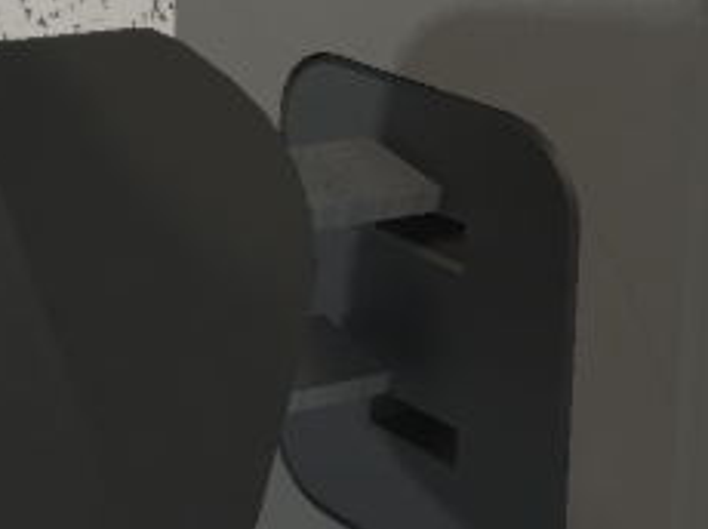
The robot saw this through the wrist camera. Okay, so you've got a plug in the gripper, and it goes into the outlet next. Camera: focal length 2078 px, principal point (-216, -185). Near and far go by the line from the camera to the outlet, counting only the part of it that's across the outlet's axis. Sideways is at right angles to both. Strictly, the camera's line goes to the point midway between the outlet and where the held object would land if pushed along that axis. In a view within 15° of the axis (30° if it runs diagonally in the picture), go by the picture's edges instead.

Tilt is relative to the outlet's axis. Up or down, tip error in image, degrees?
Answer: Down 2°
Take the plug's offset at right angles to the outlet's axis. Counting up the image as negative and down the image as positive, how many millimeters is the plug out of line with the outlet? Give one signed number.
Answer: -4 mm
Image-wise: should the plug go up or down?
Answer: Down
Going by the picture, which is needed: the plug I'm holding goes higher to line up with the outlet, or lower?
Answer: lower
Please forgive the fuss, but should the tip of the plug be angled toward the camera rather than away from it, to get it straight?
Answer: Yes
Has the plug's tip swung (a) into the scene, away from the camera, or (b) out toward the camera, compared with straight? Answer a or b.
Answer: a
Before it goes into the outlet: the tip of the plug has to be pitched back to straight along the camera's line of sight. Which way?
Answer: Toward the lens
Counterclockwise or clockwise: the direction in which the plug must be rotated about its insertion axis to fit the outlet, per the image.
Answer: counterclockwise
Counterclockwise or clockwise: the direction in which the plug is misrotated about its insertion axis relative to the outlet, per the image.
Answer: clockwise
